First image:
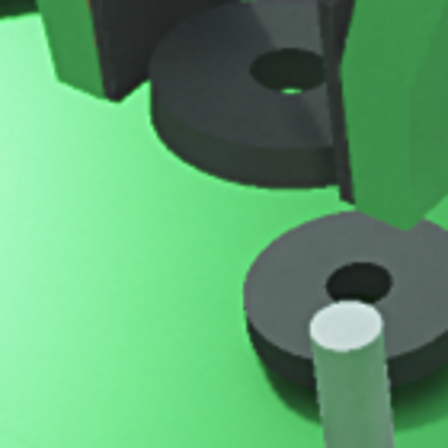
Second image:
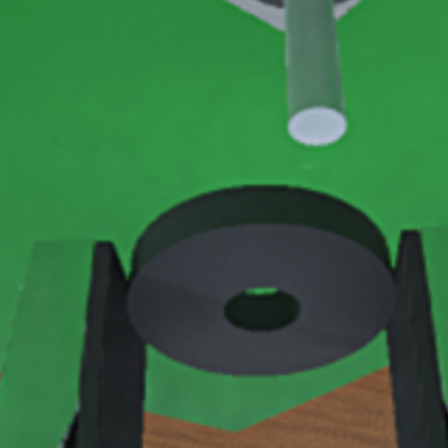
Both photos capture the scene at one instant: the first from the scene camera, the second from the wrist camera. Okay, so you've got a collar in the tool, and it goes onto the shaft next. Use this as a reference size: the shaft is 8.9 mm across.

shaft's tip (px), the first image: [345, 326]
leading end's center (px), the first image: [290, 112]
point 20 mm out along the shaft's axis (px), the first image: [331, 204]
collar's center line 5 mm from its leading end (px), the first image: [290, 78]
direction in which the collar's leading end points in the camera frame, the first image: [-0.10, 0.83, 0.55]
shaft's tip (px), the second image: [317, 126]
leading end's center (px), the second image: [260, 271]
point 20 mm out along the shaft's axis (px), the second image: [324, 236]
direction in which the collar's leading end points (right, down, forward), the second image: [-0.08, -0.73, 0.68]
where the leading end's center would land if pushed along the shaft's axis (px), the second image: [258, 110]
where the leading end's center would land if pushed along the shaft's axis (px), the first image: [311, 281]
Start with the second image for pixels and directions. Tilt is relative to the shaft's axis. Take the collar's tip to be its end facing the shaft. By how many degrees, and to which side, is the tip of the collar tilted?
2° to the left
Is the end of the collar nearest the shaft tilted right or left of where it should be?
left
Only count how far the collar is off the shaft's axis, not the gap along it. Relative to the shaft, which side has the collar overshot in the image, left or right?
Left
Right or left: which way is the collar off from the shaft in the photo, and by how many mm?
Left, 8.8 mm
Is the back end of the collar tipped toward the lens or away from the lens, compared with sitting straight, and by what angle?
Toward the lens, 7°
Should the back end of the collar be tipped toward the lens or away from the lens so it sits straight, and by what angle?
Away from the lens, 7°
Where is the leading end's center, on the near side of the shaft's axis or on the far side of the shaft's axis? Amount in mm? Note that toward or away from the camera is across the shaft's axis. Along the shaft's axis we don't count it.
4.4 mm to the near side
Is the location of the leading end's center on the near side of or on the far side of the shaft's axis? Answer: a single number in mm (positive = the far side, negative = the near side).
-4.4
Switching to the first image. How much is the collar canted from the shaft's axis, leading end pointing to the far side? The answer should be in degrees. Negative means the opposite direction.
-4
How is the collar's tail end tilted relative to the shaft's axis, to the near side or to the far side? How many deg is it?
4 degrees to the far side
